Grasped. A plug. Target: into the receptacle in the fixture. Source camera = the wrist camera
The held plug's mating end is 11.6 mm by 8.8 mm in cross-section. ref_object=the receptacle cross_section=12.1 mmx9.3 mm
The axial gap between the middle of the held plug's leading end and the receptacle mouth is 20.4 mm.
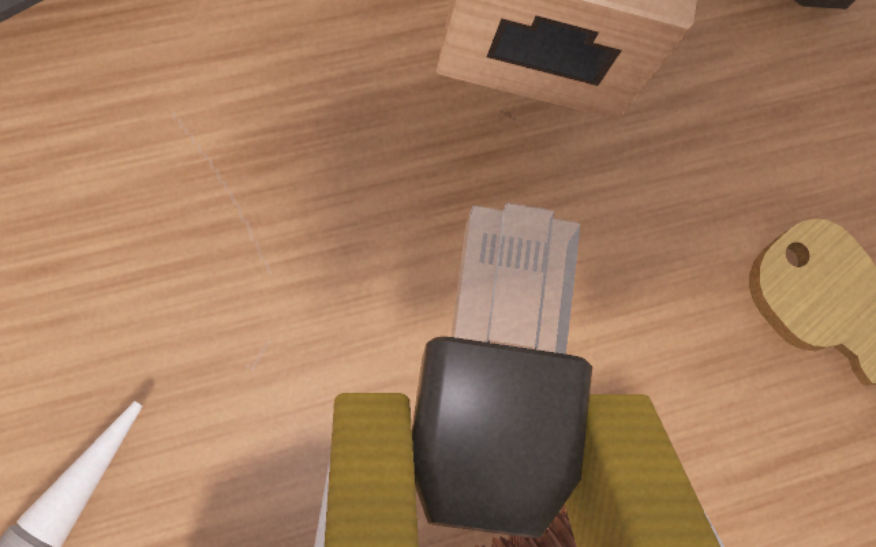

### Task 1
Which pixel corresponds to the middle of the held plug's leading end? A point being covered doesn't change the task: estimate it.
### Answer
(521, 223)
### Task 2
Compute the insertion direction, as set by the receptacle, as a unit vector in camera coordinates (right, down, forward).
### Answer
[0.18, -0.97, 0.17]
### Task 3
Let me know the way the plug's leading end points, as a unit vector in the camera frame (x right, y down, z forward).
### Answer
[0.13, -0.97, 0.19]
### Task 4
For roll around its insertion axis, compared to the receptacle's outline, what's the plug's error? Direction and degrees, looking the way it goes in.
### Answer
Counterclockwise 4°
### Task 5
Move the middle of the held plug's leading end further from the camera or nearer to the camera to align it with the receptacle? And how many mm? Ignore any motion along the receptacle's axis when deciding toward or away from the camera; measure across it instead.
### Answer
0.2 mm further
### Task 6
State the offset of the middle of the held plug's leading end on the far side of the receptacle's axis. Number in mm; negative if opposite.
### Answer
-0.2
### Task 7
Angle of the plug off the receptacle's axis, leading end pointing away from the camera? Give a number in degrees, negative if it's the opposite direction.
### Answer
1
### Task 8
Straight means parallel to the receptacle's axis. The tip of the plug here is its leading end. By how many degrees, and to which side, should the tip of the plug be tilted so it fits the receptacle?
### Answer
3° to the right
